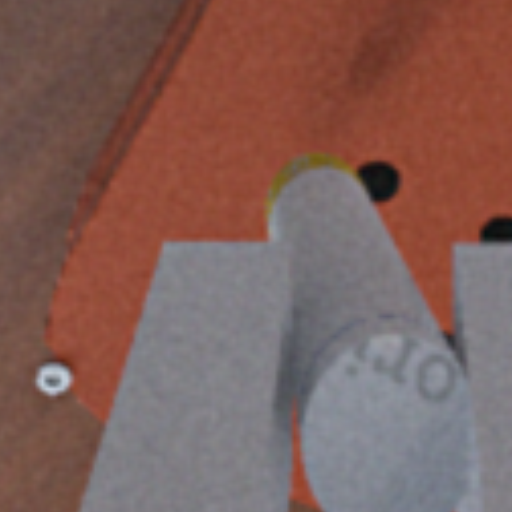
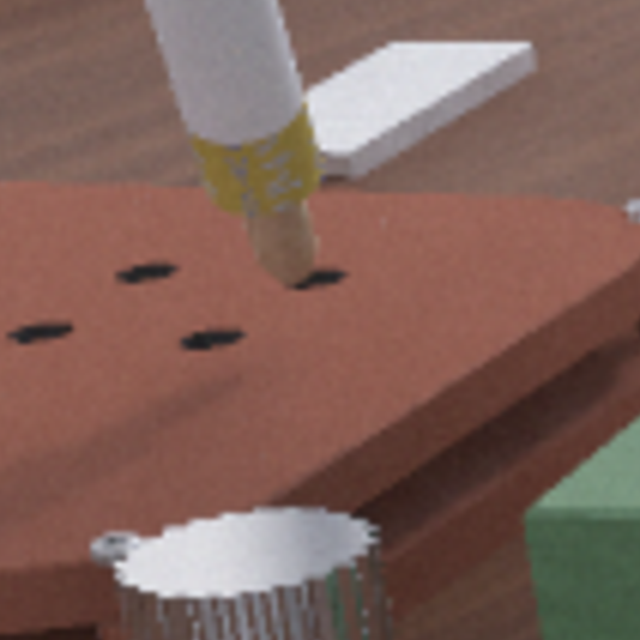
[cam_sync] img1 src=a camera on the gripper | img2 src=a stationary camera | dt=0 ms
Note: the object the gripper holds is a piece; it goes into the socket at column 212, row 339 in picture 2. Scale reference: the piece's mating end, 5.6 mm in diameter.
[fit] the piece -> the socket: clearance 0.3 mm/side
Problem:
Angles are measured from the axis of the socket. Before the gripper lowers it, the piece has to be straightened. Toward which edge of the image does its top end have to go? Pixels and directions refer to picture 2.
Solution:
Right
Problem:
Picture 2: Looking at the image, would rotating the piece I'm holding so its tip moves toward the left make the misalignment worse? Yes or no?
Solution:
No
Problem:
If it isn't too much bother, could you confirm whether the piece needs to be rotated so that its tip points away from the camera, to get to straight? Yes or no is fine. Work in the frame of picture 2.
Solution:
No
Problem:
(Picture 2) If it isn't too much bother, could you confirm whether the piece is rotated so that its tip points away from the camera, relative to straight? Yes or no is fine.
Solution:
Yes
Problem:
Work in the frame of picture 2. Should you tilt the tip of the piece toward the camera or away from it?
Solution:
toward
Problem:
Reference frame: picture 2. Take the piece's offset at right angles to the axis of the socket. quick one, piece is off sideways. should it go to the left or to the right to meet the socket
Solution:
to the left
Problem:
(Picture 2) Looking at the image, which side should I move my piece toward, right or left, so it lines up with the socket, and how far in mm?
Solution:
Left, 8 mm
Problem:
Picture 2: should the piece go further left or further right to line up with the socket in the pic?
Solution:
further left
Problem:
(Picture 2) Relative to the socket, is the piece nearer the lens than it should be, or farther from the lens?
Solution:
Nearer
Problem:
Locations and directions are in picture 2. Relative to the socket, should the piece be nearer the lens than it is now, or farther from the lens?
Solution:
Farther
